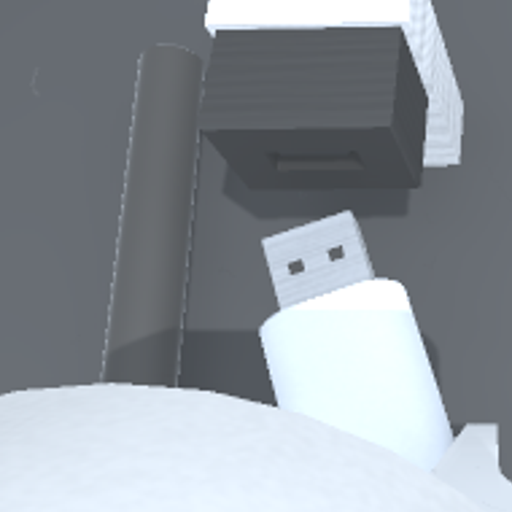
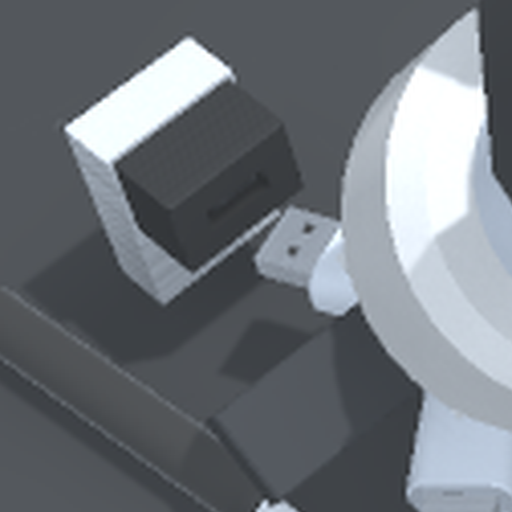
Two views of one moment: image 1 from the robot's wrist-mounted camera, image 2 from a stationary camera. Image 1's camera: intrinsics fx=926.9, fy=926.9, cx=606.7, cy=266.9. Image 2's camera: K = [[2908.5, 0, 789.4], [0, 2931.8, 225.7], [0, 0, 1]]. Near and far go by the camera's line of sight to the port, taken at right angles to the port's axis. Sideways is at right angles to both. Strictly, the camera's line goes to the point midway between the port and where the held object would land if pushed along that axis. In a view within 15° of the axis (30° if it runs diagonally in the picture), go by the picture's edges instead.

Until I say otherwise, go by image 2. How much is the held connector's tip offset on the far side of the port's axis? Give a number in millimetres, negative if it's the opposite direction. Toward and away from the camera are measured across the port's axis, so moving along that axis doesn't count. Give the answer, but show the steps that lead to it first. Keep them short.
Image 2: tip at x=273, y=239, port at x=238, y=198
Image 1: tip at x=310, y=230, port at x=315, y=160
Let g be the gap along the axis, d the offset away from image 2's camera, and s the offset downward in image 2
s ≈ 1.6 mm
In image 2 it looks 8.7 mm out along the axis: 0.79 g + 0.61 d = 8.7
In image 1 it looks 0.6 mm across the axis (right is positive): 0.67 d - 0.75 s = 0.6
Solving: g = 8.9 mm, d = 2.7 mm
So: 2.7

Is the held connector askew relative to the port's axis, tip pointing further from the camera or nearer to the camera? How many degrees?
8° nearer

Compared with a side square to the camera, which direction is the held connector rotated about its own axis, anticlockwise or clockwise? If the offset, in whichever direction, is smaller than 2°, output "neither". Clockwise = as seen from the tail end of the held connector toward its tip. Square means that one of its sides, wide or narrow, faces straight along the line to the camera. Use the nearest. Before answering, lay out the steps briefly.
Across its tip, its midline runs from x=255, y=266 to x=291, y=214
Square to the camera, that would run from x=263, y=274 to x=284, y=205
So it's rolled about 34° clockwise
So: Clockwise

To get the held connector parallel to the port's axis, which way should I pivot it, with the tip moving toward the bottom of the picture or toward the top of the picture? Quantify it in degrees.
20° up

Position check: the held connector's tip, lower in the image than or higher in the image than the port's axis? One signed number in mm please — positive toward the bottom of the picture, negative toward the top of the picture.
1.6

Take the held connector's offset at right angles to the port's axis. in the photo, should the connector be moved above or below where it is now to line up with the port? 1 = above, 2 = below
1

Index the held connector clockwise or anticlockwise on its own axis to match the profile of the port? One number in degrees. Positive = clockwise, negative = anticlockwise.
-2
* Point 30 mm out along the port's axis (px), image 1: x=286, y=376
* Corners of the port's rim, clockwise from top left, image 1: x=262, y=152, x=356, y=150, x=366, y=169, x=276, y=170
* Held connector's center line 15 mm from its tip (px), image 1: x=339, y=329
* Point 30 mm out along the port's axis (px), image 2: x=353, y=292
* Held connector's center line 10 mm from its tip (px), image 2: x=325, y=255
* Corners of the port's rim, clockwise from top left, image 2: x=206, y=211, x=264, y=167, x=270, y=186, x=213, y=230
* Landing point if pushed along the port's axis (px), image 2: x=240, y=212
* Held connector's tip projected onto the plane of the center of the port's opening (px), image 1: x=318, y=171

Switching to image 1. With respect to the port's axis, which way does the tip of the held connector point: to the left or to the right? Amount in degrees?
20° left

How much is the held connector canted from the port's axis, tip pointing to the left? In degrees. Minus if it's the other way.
20

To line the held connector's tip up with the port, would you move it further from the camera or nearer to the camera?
Nearer

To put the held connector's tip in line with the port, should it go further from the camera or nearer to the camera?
Nearer
